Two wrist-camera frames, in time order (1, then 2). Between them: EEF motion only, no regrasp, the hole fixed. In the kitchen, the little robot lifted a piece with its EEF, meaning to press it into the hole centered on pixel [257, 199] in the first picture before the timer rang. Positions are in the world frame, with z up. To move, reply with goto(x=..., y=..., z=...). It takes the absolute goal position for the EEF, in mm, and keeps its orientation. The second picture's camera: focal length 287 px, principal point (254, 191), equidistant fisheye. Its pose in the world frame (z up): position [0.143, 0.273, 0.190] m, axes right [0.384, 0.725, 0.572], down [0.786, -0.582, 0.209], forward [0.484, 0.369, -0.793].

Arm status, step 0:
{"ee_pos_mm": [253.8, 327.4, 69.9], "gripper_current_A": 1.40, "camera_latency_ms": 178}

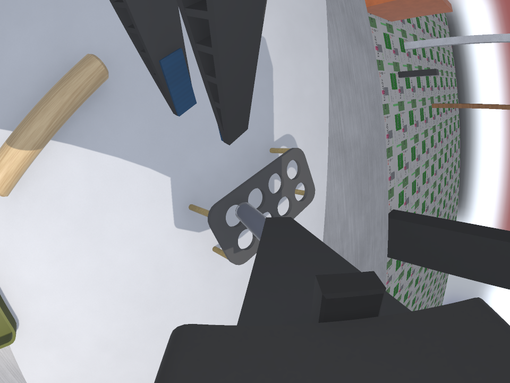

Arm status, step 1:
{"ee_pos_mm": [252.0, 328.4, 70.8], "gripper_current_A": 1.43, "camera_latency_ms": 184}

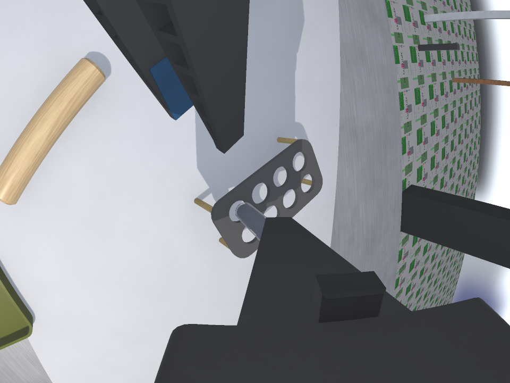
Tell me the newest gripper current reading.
1.43 A
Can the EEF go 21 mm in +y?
goto(x=252.0, y=349.4, z=70.8)
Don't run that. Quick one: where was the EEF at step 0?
[253.8, 327.4, 69.9]
